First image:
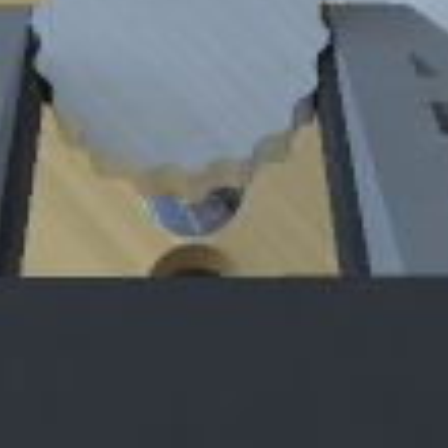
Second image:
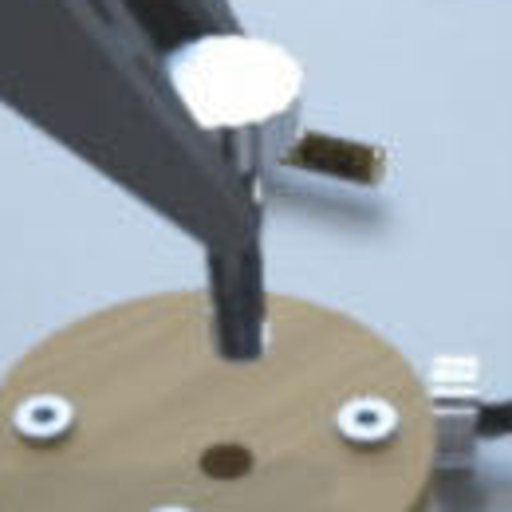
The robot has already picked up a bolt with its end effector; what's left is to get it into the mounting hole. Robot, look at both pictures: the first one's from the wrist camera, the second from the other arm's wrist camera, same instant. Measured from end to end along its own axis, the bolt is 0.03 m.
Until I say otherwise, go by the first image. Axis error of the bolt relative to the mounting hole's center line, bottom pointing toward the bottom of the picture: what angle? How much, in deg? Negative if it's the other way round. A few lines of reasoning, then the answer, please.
Bottom at (192, 189)
30 mm back along its center line: (179, 28)
If it were straight, that would be at (190, 29)
The difference has a component of 1.0 px toward the top of the picture
At about 19.88 px/mm, that's 1.0 / 19.88 = 0.1 mm
Its top leans asin(0.1 / 30) = 0° that way
=> 0
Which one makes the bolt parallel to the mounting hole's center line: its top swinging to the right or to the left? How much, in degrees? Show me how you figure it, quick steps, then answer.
Bottom at (192, 189)
30 mm back along its center line: (179, 28)
If it were straight, that would be at (190, 29)
The difference has a component of 10.3 px to the left
At about 20.73 px/mm, that's 10.3 / 20.73 = 0.5 mm
Its top leans asin(0.5 / 30) = 1° that way, so its bottom points to the right
=> right, 1°
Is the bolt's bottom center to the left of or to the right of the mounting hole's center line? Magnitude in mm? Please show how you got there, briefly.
Bottom at (192, 189), mounting hole at (195, 293)
Gap along the axis ≈ 15.6 mm
Pushed straight in, it lands at (193, 254)
Its miss has a component of 1.6 px to the left
Scale that way ≈ 16.17 px/mm
Offset = 1.6 / 16.17 = 0.1 mm
=> left, 0.1 mm
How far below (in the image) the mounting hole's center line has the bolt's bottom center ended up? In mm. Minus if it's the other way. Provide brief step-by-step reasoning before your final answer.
Bottom at (192, 189), mounting hole at (195, 293)
Gap along the axis ≈ 15.6 mm
Pushed straight in, it lands at (193, 254)
Its miss has a component of 39.6 px toward the top of the picture
Scale that way ≈ 16.05 px/mm
Offset = 39.6 / 16.05 = 2.5 mm
=> -2.5
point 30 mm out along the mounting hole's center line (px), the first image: (193, 164)
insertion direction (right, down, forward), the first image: [0.00, 0.41, 0.91]
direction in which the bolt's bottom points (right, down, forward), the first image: [0.01, 0.42, 0.91]
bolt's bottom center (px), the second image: (240, 348)
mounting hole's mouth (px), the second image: (226, 461)
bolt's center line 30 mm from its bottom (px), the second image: (221, 81)
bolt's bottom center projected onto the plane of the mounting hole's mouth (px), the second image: (248, 461)
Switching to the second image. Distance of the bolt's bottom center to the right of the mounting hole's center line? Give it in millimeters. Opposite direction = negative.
2.5
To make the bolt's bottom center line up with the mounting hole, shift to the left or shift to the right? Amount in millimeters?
left, 2.5 mm
